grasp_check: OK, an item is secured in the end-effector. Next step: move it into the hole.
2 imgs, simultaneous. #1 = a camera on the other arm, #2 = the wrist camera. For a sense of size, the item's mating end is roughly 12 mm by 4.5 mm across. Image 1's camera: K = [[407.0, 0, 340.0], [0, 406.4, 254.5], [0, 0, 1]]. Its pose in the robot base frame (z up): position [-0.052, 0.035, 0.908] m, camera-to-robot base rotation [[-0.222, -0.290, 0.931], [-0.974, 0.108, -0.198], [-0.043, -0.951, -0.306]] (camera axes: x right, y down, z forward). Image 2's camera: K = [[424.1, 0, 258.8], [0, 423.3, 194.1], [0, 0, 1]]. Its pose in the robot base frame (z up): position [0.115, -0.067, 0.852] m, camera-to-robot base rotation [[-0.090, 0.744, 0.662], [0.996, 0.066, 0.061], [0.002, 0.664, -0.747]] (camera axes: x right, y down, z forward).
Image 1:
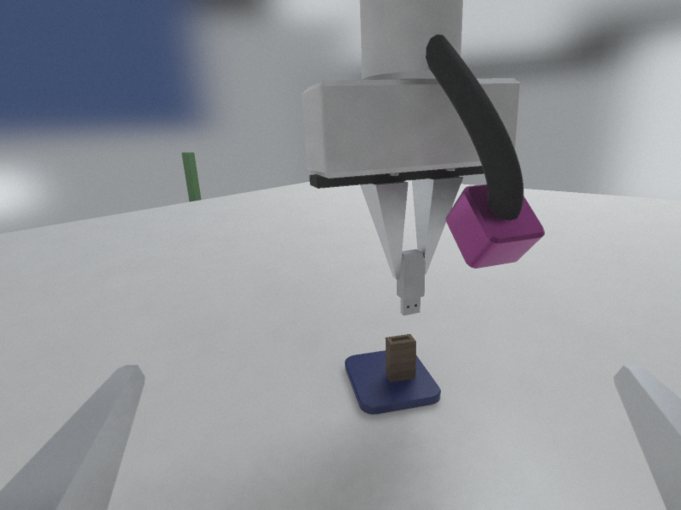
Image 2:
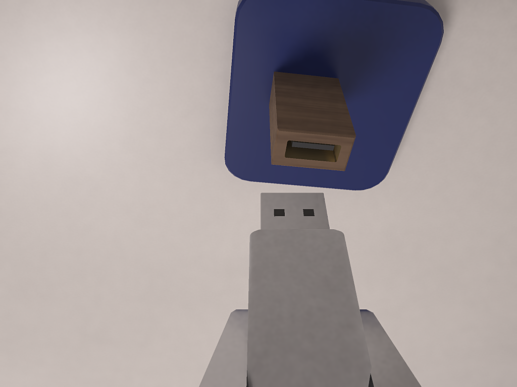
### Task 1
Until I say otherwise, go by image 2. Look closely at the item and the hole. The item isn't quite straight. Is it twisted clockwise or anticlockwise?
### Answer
anticlockwise

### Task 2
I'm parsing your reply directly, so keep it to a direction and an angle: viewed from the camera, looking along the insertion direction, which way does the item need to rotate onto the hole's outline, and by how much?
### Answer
clockwise 7°

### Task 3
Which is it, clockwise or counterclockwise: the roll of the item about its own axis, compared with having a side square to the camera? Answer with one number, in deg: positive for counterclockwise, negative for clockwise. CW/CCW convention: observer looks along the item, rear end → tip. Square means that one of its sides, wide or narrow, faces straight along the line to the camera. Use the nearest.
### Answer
-7

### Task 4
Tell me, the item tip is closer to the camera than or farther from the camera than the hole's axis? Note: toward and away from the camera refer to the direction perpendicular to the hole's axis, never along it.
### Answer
closer

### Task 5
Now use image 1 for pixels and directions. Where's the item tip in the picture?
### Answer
(410, 312)

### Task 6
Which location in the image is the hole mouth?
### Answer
(400, 338)

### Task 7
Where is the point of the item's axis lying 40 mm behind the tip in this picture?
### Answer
(410, 253)

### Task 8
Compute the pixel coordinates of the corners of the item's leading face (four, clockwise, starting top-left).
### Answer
(400, 313), (417, 309), (420, 312), (403, 316)

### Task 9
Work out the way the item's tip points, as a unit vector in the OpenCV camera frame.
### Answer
[0.04, 0.95, 0.31]

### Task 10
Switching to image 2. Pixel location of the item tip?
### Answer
(291, 200)

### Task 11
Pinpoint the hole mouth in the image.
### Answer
(312, 151)

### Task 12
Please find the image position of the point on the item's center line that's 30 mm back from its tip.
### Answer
(304, 344)

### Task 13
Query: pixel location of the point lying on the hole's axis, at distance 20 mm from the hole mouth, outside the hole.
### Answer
(322, 212)

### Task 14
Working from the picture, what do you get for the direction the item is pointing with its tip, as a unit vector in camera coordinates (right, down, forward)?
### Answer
[0.00, -0.66, 0.75]

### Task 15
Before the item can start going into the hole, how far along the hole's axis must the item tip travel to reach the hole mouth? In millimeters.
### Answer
18.2 mm

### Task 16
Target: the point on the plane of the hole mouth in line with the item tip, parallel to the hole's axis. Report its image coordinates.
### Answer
(286, 146)

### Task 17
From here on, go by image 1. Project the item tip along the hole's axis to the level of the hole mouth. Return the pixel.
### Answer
(410, 338)
